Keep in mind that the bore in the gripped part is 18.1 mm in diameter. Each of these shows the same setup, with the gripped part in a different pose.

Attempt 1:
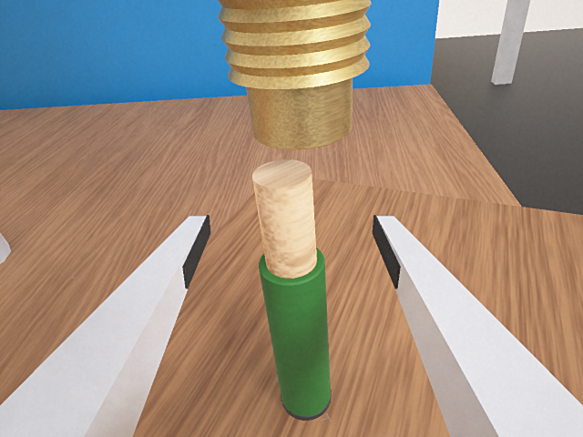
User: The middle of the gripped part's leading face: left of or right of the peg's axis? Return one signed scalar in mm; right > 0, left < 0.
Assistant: 7
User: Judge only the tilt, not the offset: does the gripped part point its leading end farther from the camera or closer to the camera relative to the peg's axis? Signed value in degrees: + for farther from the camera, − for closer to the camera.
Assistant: 0
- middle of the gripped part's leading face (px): [302, 128]
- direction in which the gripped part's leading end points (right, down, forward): [0.08, 0.82, 0.57]

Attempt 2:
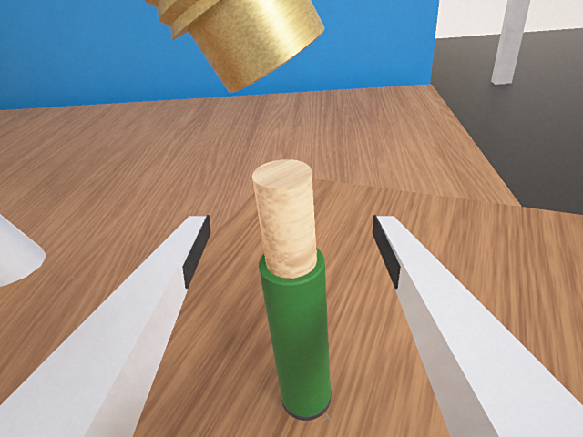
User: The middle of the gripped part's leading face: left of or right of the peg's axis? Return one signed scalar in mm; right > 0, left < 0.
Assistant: 1
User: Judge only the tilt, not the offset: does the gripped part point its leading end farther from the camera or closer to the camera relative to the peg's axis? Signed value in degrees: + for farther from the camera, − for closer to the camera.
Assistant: -6
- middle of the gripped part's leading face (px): [275, 60]
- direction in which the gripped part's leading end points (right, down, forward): [0.52, 0.74, 0.43]
